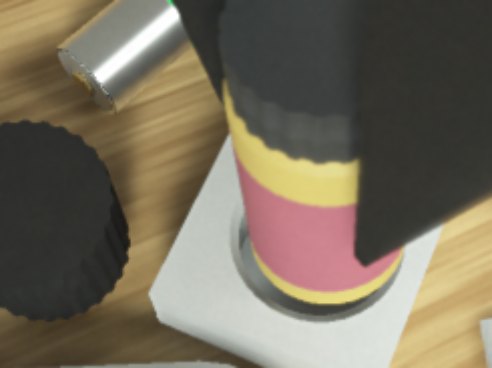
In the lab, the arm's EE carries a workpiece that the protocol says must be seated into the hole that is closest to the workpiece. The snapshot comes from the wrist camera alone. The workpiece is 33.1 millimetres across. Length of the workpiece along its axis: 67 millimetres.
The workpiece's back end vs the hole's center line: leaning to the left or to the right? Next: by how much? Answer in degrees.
left, 8°

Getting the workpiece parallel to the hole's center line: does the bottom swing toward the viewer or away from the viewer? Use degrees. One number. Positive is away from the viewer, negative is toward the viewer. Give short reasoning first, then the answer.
If it were straight, the workpiece would be seen about 20° from end-on
It's seen about 26° from end-on
Its back end leans 26 - 20 = 6° away from the viewer, so its bottom points toward the viewer
=> +6

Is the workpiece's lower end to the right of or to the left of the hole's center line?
right
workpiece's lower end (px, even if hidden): (328, 235)
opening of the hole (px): (318, 235)
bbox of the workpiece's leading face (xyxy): [260, 177, 395, 298]
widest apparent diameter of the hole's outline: 159 px
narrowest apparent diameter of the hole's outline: 149 px
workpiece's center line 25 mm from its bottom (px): (328, 176)
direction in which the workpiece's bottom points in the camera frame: [0.02, 0.43, 0.90]
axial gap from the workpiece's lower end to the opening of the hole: 5.0 mm
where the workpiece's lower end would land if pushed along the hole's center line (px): (325, 242)
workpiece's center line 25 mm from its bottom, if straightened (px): (342, 192)
